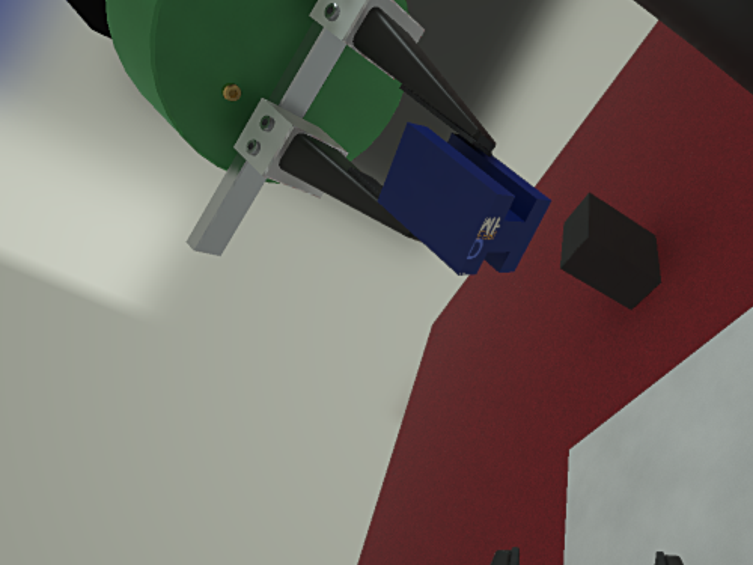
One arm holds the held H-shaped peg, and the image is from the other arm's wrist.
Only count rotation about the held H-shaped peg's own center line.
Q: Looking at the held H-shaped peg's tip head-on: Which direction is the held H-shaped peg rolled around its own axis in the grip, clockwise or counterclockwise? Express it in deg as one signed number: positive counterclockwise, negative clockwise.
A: 15.5
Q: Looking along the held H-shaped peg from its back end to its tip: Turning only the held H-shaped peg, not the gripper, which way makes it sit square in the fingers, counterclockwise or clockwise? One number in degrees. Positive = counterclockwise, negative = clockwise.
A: 15.5
